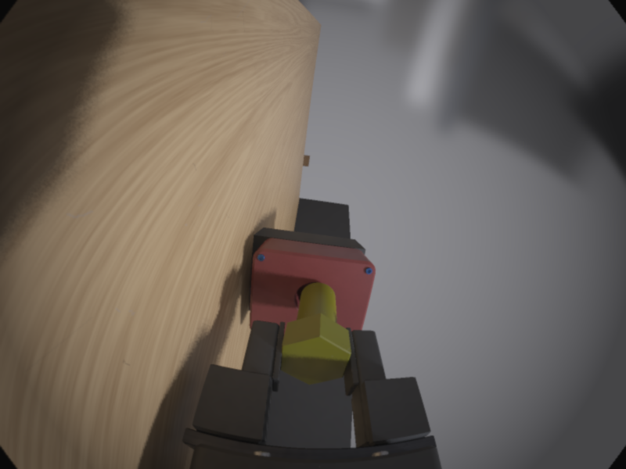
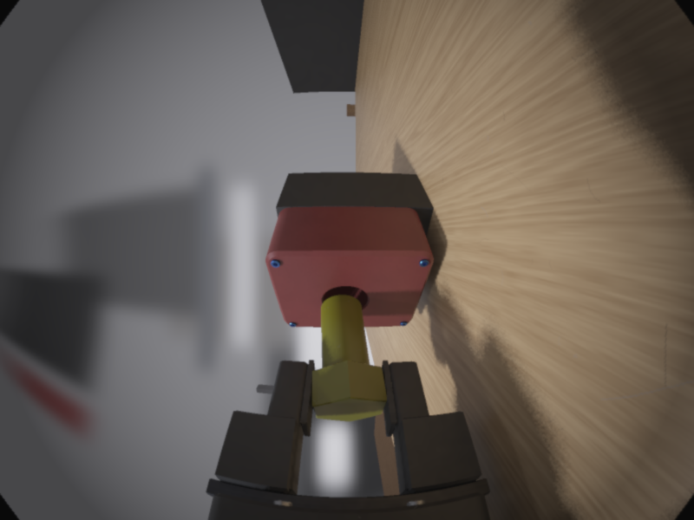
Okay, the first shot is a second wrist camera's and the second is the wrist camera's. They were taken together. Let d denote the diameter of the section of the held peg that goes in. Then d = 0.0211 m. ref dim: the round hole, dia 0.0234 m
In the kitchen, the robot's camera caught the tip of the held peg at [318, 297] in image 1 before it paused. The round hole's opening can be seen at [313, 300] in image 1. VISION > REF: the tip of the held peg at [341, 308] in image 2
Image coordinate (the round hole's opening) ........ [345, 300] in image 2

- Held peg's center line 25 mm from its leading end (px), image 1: [316, 321]
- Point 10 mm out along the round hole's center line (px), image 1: [314, 307]
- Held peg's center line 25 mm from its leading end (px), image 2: [344, 349]
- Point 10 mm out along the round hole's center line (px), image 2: [345, 317]
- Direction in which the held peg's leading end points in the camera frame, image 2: [-0.08, -0.62, 0.78]
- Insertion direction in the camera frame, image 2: [-0.02, -0.71, 0.71]
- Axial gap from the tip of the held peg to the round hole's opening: 3 mm
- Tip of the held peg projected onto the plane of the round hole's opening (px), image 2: [341, 304]
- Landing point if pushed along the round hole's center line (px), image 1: [317, 295]
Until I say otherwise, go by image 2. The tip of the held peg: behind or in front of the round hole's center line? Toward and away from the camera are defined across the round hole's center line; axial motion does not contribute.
Behind
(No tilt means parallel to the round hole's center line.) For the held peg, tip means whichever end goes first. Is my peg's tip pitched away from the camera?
Yes.
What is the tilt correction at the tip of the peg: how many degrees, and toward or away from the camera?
6° toward the camera
